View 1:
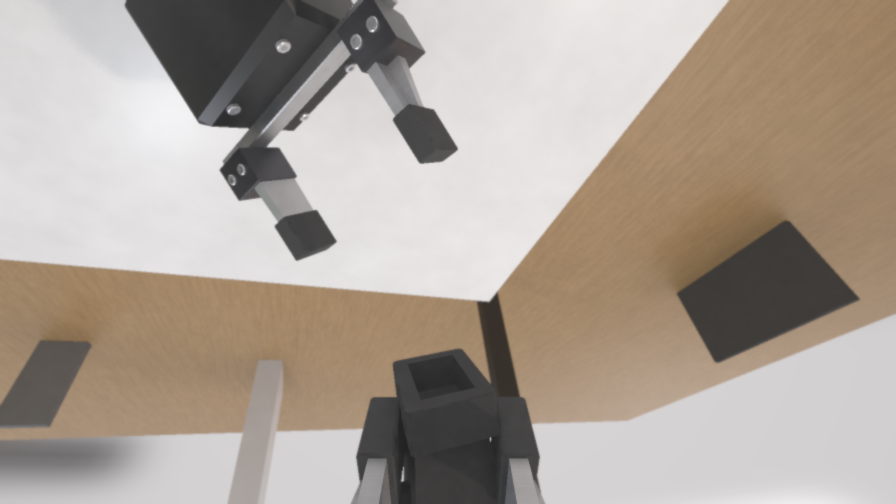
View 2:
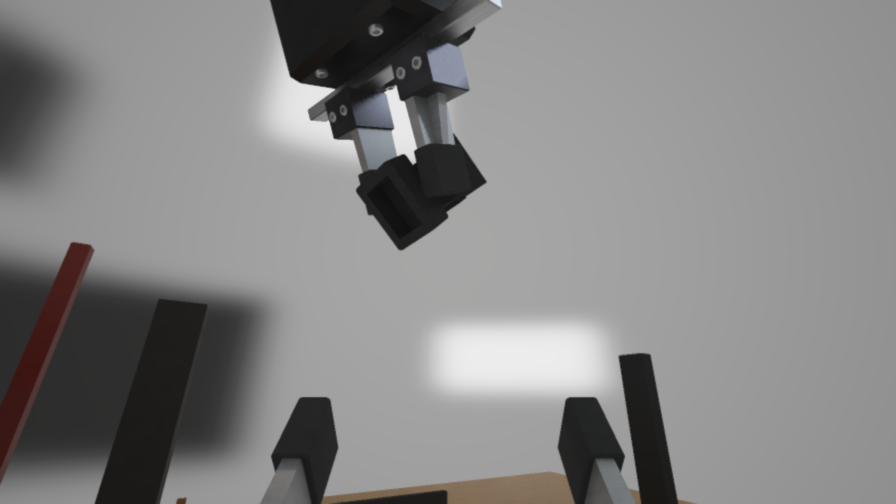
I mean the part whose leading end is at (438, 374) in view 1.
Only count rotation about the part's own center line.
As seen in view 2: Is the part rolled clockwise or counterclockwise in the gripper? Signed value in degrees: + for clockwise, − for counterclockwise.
-14.7
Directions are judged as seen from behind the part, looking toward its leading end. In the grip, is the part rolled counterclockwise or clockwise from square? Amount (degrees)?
Clockwise, 14.7°
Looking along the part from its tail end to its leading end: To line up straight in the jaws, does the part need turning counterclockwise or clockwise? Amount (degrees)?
Counterclockwise, 14.7°
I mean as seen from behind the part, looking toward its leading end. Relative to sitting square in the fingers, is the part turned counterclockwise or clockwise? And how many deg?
Clockwise, 14.7°
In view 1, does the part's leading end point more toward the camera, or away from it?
Toward
